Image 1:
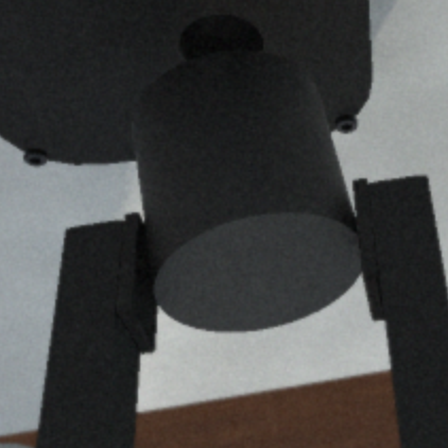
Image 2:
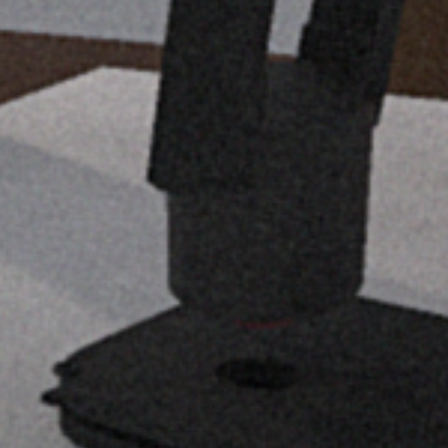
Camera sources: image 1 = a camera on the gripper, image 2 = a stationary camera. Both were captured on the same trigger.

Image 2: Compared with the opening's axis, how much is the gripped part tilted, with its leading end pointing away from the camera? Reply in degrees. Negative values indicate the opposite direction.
8
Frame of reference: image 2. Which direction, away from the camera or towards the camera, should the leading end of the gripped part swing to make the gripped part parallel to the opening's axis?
Towards
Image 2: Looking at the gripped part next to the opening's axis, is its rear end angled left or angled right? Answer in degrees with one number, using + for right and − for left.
-3
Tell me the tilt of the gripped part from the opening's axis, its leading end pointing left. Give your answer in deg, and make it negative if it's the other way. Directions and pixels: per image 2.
-3
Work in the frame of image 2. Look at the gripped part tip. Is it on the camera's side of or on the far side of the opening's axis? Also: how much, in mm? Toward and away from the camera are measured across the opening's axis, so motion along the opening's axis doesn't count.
0.1 mm to the far side
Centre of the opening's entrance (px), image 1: (221, 44)
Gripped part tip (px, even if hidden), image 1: (222, 93)
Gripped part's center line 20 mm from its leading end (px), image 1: (243, 189)
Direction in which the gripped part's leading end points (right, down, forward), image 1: [-0.23, -0.79, 0.56]
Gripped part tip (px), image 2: (263, 311)
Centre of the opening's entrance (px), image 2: (258, 373)
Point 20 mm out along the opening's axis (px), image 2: (268, 254)
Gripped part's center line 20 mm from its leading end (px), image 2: (266, 194)
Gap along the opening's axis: 10.5 mm
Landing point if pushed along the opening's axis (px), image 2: (257, 373)
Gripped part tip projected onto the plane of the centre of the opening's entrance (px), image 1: (221, 45)
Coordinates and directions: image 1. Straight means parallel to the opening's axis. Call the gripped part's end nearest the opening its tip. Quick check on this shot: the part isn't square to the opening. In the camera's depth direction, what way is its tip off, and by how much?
Away from the camera, 3°
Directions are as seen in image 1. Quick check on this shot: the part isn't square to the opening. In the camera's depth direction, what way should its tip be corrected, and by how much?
Toward the camera, 3°
